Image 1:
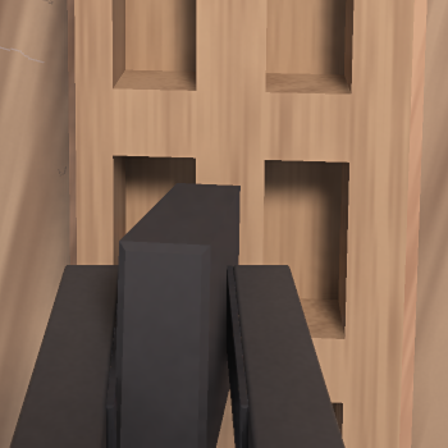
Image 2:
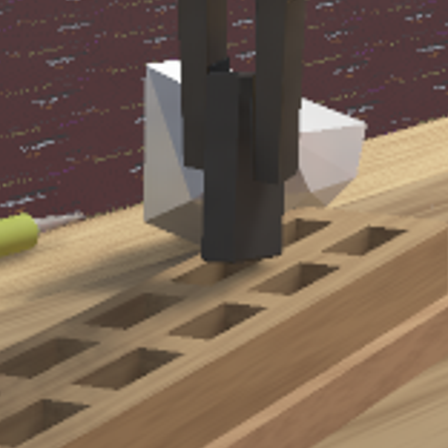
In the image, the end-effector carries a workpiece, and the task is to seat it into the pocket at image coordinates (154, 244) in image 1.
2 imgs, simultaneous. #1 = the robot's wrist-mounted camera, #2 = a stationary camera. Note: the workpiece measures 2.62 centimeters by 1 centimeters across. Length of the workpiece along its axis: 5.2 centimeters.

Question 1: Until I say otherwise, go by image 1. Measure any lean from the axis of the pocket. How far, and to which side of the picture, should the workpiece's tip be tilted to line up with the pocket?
4° to the left
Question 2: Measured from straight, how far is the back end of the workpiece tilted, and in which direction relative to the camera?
10°, toward the camera
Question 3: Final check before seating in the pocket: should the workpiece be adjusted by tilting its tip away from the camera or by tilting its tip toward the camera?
It should be adjusted by tilting its tip 10° toward the camera.
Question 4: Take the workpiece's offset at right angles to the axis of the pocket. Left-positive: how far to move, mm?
9.1 mm
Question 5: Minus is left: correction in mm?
-9.1 mm
